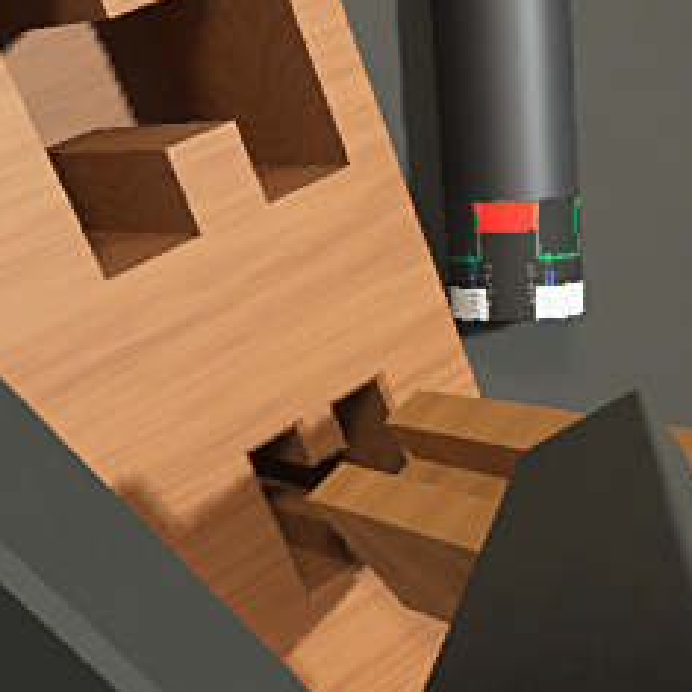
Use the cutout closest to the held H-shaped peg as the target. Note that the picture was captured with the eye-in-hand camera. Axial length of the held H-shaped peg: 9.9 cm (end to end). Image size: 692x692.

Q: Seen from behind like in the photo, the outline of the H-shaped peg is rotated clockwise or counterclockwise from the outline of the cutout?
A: counterclockwise
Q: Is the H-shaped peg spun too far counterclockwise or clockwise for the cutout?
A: Counterclockwise
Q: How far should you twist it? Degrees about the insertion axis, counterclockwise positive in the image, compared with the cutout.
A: -16
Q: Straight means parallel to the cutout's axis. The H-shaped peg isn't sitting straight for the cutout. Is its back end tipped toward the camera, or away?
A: Toward
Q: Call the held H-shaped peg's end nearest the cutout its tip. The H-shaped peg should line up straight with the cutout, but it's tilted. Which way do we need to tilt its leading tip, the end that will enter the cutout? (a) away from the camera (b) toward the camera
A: b
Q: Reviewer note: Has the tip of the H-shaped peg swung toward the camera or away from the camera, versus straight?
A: The tip has swung 10° away from the camera.
